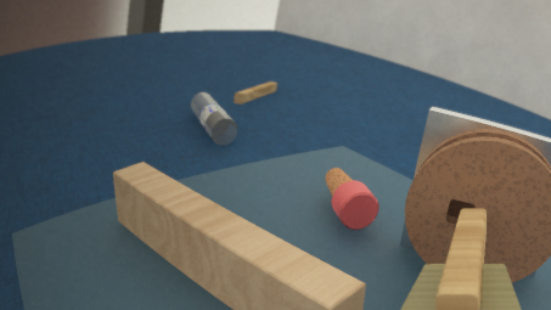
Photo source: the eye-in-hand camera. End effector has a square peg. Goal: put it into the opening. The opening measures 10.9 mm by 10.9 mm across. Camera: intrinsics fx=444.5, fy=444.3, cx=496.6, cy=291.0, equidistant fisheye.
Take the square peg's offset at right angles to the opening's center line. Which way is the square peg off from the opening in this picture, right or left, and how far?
Right, 5.8 mm
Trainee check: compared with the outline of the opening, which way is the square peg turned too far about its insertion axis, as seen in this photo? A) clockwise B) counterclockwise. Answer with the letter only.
B
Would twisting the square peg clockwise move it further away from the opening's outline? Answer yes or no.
No
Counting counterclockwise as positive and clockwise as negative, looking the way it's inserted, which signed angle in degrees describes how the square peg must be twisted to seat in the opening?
-16°
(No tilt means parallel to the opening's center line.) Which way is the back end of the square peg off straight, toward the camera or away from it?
Toward the camera, by 6°.
